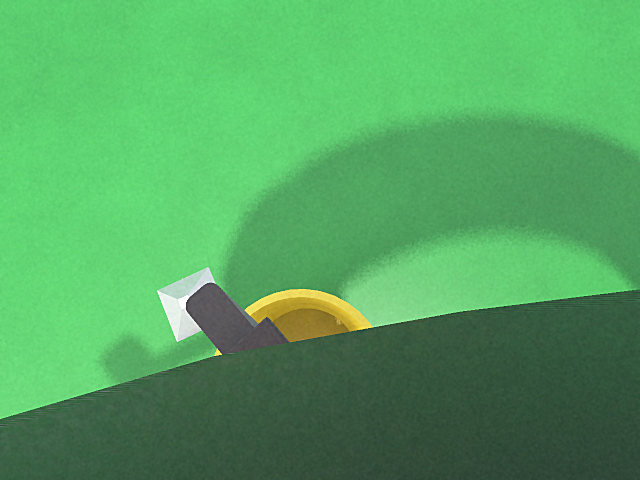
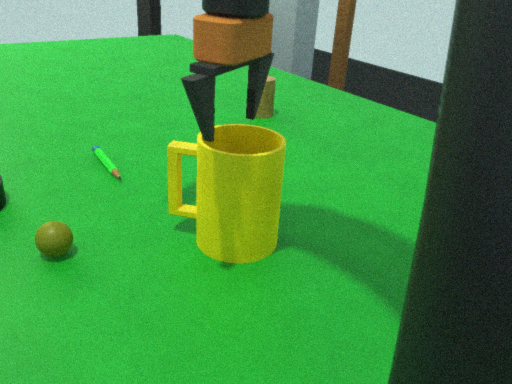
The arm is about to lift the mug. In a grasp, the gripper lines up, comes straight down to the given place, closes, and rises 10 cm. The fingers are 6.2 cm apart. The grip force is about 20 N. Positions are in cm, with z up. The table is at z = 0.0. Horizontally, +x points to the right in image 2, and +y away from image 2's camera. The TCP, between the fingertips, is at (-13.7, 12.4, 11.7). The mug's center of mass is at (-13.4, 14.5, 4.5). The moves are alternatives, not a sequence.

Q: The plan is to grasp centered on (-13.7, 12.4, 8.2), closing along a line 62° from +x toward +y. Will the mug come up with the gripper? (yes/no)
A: yes

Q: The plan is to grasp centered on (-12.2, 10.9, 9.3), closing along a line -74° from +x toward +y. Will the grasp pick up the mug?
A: Yes.

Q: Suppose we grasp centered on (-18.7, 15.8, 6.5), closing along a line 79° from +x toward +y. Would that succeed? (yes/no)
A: yes

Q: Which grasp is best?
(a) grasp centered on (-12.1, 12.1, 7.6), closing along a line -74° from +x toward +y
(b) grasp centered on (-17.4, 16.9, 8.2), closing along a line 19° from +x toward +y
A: (a)

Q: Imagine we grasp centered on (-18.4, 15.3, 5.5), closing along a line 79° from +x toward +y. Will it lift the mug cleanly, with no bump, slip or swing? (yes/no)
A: yes

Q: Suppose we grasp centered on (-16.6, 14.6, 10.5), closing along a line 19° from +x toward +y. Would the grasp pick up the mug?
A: No

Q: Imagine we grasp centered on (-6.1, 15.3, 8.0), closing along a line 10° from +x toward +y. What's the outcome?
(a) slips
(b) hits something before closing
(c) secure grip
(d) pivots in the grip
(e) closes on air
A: b

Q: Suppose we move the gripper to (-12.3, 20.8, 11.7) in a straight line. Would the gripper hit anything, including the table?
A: No.
